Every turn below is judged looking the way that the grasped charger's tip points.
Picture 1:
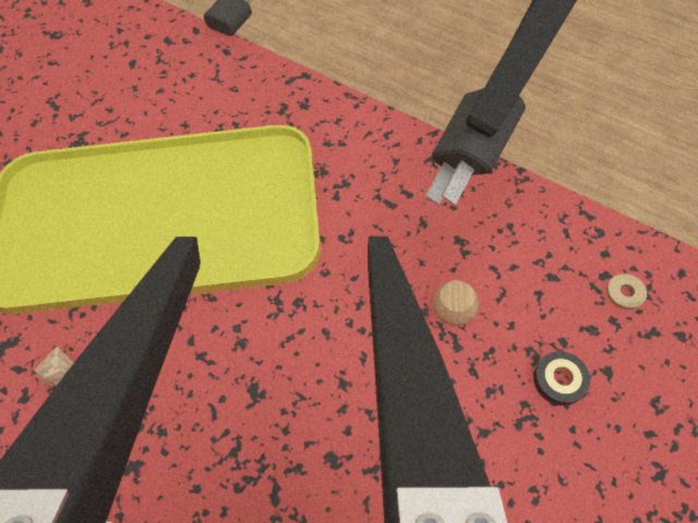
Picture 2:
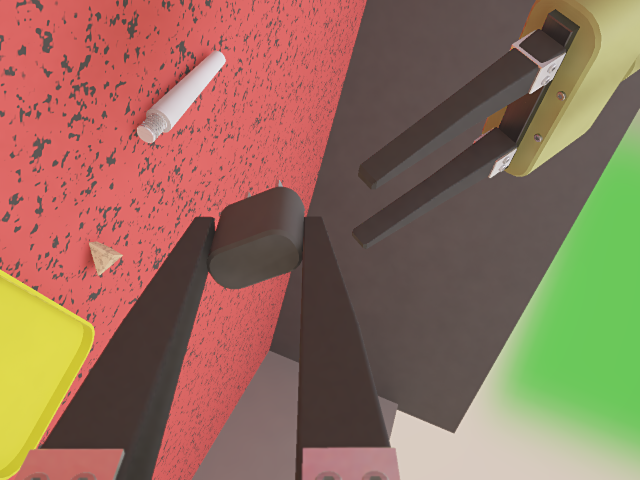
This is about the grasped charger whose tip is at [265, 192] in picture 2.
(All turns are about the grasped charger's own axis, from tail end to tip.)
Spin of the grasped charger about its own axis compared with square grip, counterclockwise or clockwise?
counterclockwise
